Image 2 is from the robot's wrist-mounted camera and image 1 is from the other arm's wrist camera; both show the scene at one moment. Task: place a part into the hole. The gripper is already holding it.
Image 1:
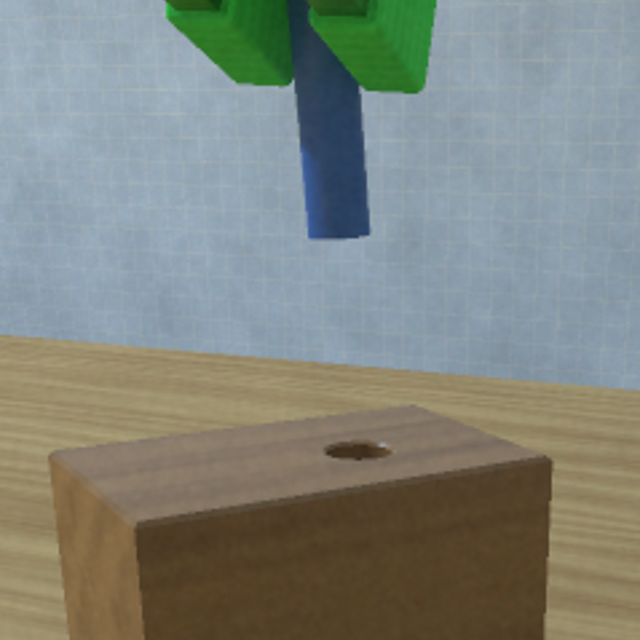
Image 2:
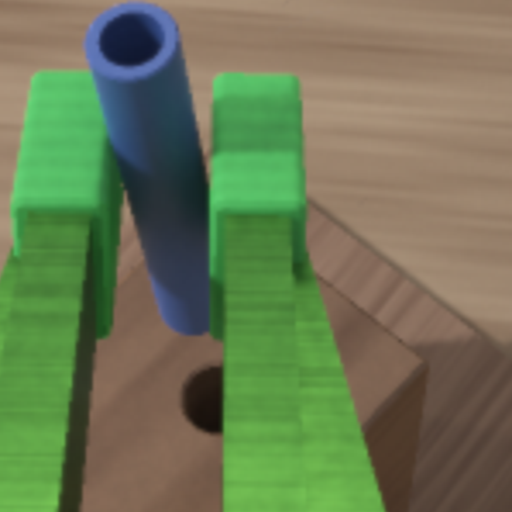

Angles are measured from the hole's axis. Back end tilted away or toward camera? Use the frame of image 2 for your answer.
toward
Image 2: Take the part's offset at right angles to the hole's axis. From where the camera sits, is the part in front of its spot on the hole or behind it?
in front
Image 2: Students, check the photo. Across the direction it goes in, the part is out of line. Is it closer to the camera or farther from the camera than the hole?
Closer
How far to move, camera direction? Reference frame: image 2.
1 mm away from the camera.
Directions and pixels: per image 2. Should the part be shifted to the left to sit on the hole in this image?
No
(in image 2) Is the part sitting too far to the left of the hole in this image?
Yes
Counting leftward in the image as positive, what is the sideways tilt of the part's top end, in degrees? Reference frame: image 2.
3.2°
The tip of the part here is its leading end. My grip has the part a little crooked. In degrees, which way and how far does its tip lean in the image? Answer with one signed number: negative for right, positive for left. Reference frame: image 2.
-3.2°
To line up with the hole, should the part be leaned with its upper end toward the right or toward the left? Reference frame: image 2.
Its upper end should be leaned toward the right.
